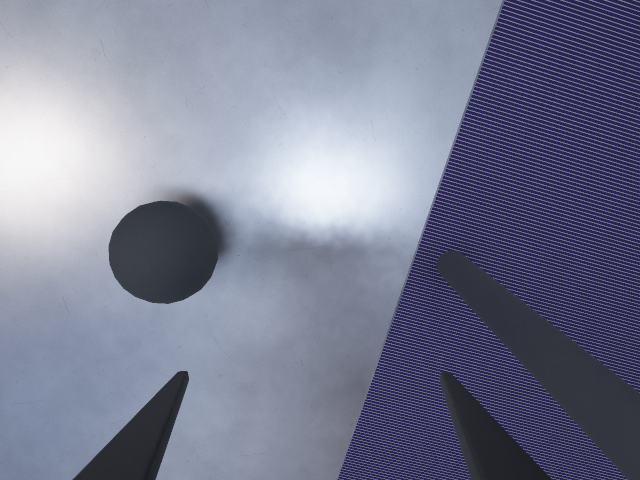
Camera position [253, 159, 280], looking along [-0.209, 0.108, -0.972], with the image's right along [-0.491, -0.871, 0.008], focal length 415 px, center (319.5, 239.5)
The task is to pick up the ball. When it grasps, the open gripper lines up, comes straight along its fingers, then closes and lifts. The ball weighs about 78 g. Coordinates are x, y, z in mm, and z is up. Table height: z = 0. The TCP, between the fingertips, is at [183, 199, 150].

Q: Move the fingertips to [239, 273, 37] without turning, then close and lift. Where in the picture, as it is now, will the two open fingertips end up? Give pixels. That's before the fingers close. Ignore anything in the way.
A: [90, 255] and [236, 256]

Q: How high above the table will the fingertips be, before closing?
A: 37 mm

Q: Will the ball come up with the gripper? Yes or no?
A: Yes

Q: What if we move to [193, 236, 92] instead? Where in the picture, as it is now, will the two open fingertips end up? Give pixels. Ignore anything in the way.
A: [150, 327] and [330, 328]

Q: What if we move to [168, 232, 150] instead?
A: [137, 447] and [378, 447]

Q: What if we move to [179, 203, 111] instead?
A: [213, 338] and [411, 339]

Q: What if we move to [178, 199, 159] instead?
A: [187, 402] and [454, 403]

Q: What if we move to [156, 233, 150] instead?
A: [152, 473] and [389, 473]

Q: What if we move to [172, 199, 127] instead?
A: [220, 365] and [435, 366]

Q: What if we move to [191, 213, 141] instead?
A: [152, 362] and [390, 363]

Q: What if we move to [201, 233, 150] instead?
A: [79, 378] and [332, 379]
